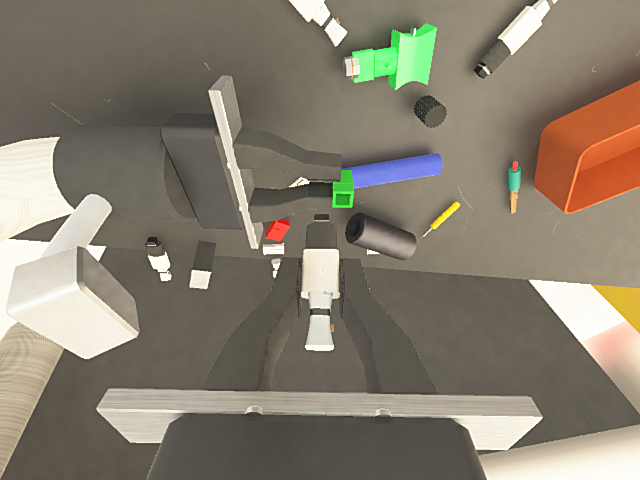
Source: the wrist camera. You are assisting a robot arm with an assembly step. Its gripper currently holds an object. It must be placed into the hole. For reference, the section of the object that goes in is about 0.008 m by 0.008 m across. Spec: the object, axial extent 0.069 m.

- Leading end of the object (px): (321, 218)
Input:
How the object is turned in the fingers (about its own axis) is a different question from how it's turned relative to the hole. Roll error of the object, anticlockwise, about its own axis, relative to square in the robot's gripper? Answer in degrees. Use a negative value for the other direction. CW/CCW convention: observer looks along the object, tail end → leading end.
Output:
1
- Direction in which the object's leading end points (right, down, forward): [0.02, -0.81, 0.58]
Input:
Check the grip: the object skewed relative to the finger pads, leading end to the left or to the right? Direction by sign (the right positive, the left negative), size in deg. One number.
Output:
0
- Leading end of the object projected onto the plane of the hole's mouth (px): (322, 194)
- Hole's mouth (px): (342, 199)
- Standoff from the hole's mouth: 21.4 mm
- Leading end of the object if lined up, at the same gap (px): (344, 223)
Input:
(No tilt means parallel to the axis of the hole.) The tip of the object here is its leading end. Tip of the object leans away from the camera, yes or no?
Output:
No
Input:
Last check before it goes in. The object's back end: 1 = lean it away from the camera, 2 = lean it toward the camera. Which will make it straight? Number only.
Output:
2
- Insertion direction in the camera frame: [0.01, -0.73, 0.68]
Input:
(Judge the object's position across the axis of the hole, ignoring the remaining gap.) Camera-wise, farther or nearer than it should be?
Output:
Nearer
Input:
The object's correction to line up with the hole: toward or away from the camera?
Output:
Away
